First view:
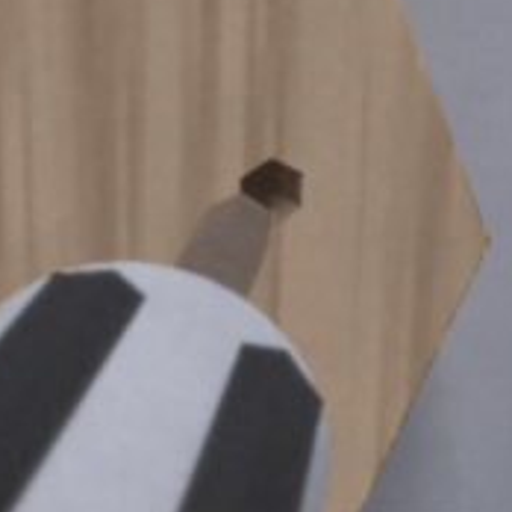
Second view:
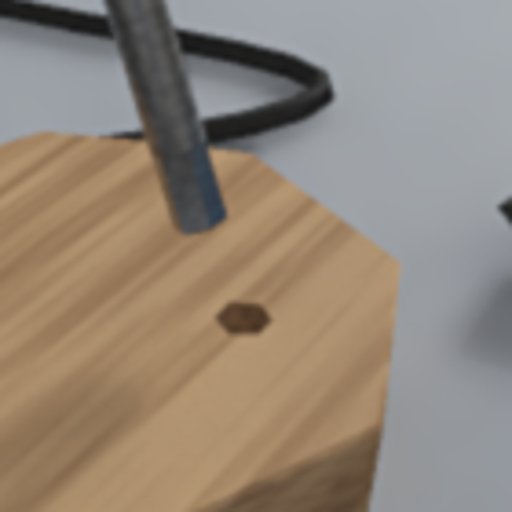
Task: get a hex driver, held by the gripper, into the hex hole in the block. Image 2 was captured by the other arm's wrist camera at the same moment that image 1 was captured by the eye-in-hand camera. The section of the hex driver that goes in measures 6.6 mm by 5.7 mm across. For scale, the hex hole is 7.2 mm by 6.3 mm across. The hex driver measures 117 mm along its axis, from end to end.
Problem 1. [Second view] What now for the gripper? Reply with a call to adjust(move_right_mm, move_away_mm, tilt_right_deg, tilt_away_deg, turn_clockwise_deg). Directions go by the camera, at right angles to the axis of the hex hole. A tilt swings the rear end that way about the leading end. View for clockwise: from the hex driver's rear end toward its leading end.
adjust(5.4, -3.1, 17, -13, -3)
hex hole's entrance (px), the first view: (270, 193)
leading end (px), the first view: (238, 225)
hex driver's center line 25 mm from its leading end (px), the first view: (205, 291)
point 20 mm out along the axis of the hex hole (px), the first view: (337, 239)
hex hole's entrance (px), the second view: (243, 318)
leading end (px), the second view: (201, 225)
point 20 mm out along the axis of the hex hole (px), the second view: (252, 174)
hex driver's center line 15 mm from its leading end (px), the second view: (165, 105)
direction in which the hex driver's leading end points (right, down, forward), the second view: [0.27, 0.85, 0.46]
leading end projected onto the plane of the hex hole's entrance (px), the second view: (199, 301)
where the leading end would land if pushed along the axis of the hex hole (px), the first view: (207, 201)
